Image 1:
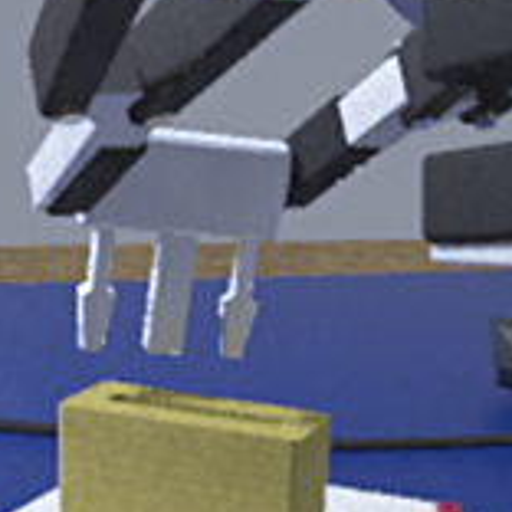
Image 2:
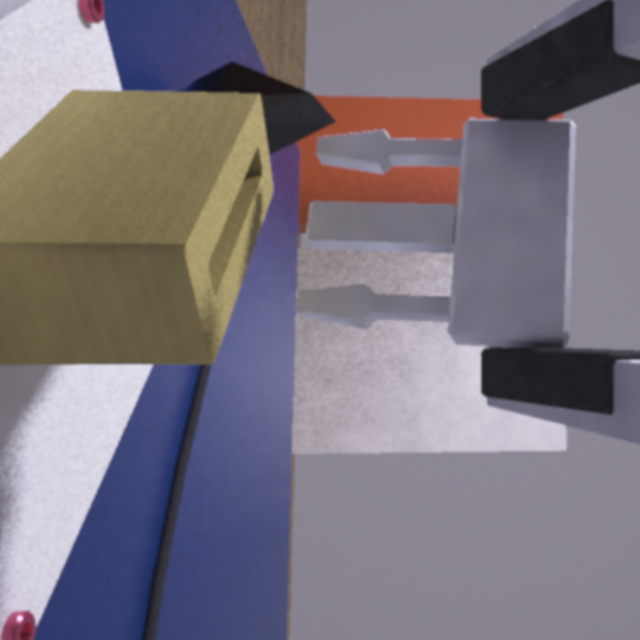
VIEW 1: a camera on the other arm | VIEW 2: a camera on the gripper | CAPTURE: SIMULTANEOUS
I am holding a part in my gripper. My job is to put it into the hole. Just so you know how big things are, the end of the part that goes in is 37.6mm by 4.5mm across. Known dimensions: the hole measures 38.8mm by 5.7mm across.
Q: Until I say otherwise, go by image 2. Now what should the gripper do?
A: Swing the part's rear end 9.9 degrees away from the camera, pivoting on its leading end. Roll it 36.6 degrees clockwise, as seen from its rear end. Move the part 2.0 mm up in the image and 16.1 mm toward the camera. Then slide it straight in.
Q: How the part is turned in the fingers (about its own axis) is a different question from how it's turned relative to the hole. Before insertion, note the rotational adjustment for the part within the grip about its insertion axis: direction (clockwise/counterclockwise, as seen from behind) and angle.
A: Counterclockwise, 15.3°
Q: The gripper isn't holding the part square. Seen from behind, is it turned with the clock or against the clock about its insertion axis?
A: It's turned with the clock.
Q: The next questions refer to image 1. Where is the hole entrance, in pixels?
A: (196, 409)
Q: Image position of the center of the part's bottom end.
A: (161, 350)
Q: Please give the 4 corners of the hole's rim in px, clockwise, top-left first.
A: (104, 399), (118, 393), (289, 419), (278, 426)
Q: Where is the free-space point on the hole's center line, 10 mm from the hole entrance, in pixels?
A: (197, 362)
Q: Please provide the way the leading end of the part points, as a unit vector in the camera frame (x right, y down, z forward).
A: [-0.19, 0.93, 0.30]
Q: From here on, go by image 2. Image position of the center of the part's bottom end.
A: (310, 225)
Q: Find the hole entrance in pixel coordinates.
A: (239, 212)
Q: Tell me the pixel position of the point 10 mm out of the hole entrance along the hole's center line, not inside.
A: (303, 213)
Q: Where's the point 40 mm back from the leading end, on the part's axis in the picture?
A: (530, 231)
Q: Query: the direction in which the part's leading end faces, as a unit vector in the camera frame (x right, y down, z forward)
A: [-0.99, -0.04, 0.09]
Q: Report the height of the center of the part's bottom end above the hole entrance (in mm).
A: 8.7 mm
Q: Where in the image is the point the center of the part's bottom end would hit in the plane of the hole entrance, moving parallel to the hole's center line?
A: (262, 224)
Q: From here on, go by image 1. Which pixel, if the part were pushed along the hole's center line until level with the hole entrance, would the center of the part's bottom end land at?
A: (160, 389)
